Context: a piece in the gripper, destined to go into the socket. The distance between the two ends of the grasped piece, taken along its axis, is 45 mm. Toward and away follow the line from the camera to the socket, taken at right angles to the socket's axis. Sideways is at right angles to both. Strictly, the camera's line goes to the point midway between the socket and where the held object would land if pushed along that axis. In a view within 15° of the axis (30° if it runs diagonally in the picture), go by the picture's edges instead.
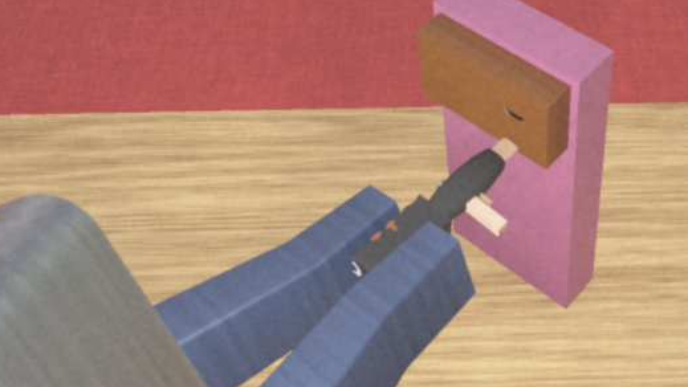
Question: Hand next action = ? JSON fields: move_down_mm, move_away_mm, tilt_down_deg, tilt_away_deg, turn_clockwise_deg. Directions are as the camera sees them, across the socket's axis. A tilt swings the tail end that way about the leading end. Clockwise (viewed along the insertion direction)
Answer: {"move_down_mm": -4.1, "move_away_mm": -8.1, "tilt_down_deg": 1, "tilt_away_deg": 0, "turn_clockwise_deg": -7}
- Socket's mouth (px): (514, 115)
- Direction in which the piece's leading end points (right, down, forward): [0.63, -0.54, 0.56]
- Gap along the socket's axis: 0.6 mm
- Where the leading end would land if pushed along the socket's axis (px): (513, 141)
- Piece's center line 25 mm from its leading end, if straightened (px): (436, 215)
